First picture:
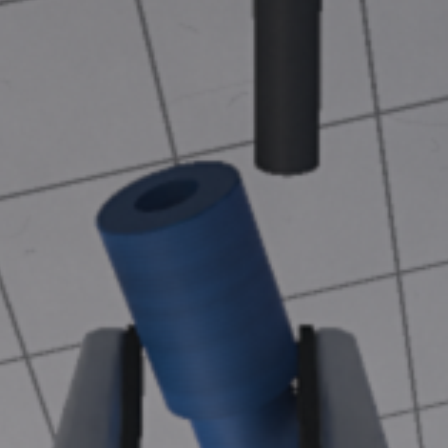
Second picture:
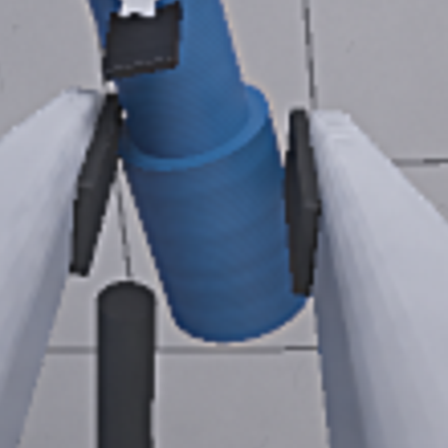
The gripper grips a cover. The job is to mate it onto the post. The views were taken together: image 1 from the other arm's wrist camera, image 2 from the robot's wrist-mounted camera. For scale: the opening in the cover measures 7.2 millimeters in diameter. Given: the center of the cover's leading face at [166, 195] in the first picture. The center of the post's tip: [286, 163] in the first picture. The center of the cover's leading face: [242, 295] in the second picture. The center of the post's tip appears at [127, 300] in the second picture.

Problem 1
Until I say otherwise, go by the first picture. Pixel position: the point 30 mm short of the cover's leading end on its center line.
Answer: [251, 430]
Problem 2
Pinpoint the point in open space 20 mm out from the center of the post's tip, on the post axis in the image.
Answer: [286, 333]
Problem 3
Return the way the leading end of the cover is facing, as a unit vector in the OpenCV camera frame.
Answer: [-0.29, -0.82, -0.49]
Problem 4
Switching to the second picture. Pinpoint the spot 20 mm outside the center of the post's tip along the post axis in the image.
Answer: [131, 151]
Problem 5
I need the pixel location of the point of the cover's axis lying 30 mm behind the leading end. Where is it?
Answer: [173, 65]
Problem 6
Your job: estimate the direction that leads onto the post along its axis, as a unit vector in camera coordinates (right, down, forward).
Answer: [-0.08, 0.84, 0.54]
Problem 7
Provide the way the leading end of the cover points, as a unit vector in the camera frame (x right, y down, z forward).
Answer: [0.21, 0.82, 0.54]
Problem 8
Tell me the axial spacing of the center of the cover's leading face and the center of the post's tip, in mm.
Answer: 2.9 mm
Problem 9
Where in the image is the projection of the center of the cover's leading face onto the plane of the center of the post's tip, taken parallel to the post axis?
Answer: [240, 315]
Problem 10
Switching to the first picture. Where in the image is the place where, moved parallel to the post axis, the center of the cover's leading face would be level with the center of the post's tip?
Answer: [165, 169]
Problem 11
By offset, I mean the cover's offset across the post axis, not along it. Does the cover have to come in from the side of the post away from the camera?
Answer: No
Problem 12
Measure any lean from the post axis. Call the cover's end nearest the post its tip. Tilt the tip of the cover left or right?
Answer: Right
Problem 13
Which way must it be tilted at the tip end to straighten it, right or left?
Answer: right
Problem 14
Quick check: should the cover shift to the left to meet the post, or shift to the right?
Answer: It should shift to the right.
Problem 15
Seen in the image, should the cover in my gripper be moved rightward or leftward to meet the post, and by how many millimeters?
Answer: Rightward, 12.6 mm
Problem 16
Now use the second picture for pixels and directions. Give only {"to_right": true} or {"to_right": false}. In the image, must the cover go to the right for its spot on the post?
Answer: {"to_right": false}
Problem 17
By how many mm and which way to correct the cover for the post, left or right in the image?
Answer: 12.6 mm left
